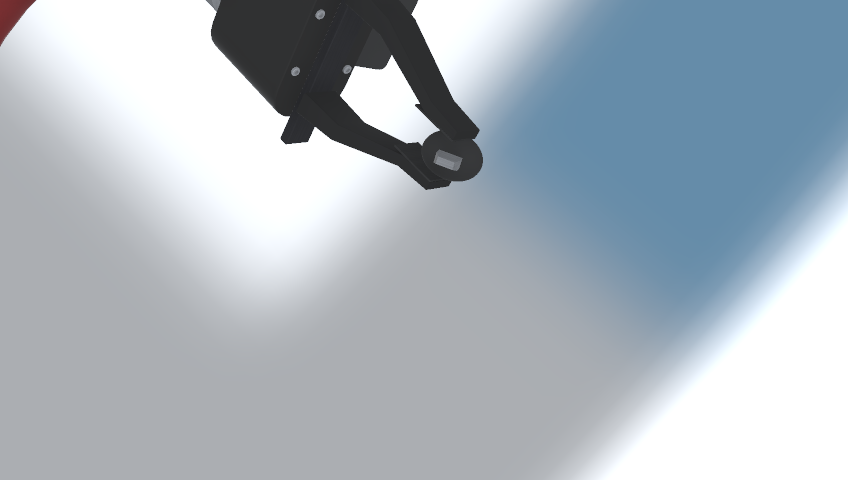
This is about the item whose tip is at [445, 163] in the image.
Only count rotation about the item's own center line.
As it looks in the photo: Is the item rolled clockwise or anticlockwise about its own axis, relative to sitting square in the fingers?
anticlockwise
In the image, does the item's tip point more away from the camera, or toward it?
toward
